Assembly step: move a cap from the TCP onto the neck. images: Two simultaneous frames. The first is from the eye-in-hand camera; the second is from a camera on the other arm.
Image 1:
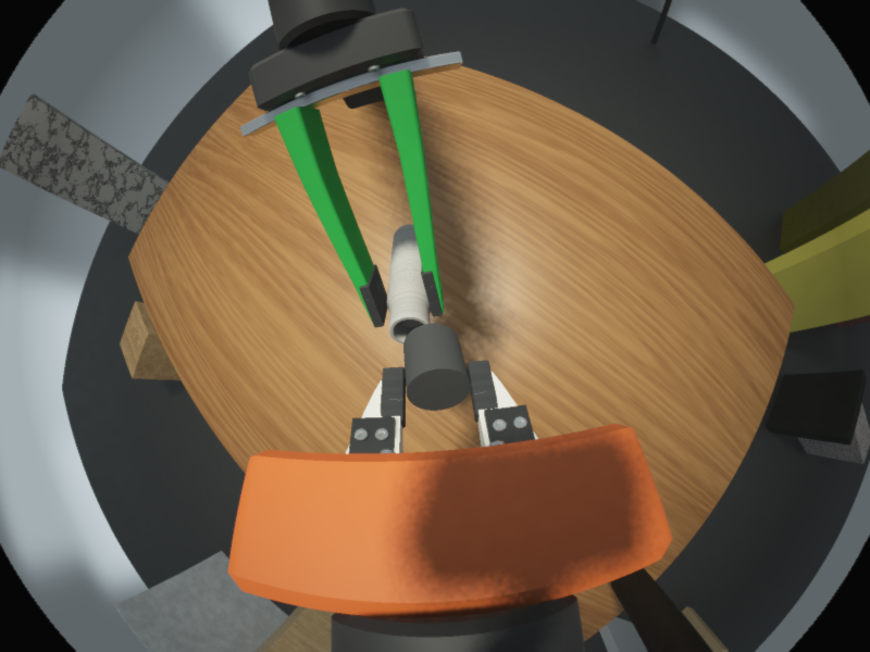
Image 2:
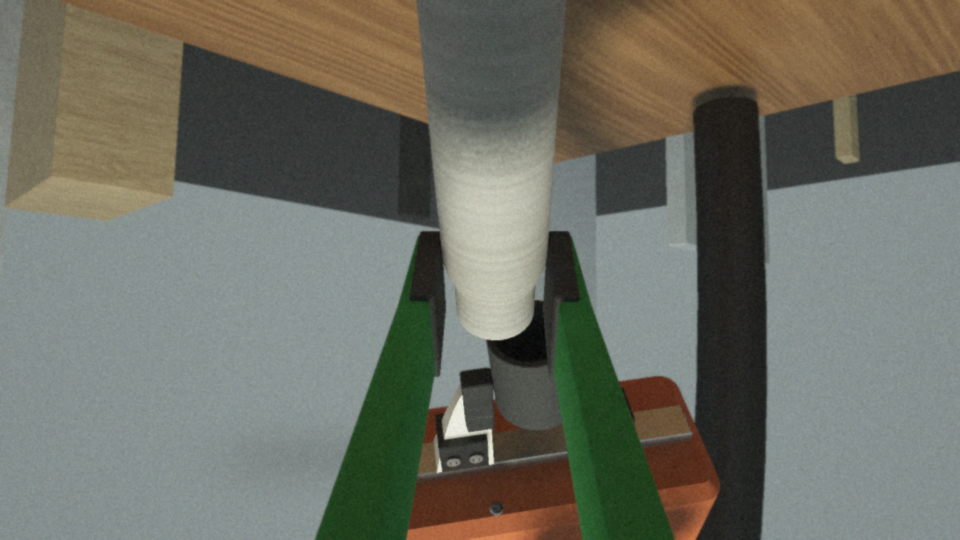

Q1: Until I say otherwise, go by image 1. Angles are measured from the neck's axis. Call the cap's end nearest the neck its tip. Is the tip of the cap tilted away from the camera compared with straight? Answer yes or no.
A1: yes

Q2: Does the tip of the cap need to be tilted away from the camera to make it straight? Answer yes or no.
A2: no

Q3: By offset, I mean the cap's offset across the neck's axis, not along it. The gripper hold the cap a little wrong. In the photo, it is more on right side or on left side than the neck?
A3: Right side

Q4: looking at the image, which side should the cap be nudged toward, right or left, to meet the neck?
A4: left

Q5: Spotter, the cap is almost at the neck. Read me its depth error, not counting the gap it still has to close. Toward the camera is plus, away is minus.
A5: +2 mm

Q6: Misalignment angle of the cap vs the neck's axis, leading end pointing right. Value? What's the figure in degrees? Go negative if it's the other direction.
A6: -3

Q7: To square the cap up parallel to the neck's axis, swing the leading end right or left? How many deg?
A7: 3° right
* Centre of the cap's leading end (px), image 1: [431, 345]
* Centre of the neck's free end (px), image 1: [409, 331]
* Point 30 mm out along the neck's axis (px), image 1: [410, 377]
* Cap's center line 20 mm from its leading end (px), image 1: [435, 373]
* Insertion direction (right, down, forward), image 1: [-0.05, -0.70, 0.72]
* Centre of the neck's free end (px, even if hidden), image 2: [495, 309]
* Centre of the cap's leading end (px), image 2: [531, 331]
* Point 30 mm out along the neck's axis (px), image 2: [496, 367]
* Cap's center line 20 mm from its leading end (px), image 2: [535, 374]
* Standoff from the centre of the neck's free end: 12 mm
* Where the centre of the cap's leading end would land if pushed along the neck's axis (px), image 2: [533, 307]
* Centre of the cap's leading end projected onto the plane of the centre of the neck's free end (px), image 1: [430, 328]
